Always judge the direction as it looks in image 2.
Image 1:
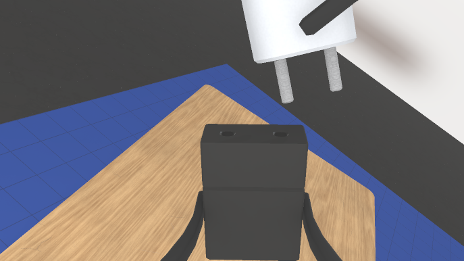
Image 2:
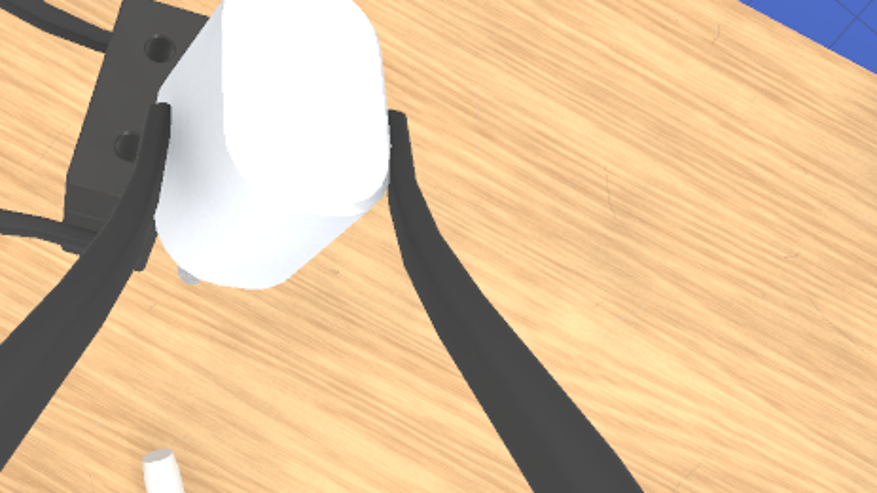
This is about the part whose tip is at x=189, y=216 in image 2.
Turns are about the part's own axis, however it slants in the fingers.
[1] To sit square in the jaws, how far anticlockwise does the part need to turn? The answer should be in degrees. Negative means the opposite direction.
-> -3.9
